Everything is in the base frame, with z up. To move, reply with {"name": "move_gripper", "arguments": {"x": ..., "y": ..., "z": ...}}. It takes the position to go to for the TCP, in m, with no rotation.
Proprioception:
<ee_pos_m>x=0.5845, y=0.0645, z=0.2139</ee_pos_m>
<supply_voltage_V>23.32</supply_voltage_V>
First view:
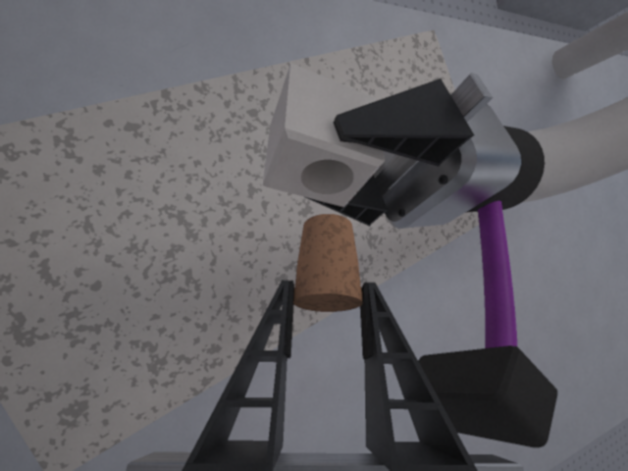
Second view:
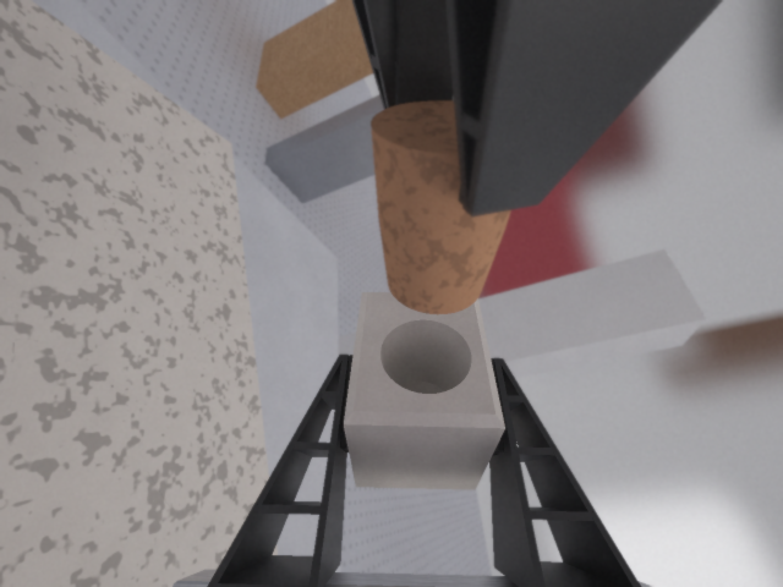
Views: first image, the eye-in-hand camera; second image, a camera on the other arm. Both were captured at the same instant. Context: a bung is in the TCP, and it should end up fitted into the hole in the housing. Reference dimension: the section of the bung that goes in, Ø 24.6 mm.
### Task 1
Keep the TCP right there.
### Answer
{"name": "move_gripper", "arguments": {"x": 0.5845, "y": 0.0645, "z": 0.2139}}
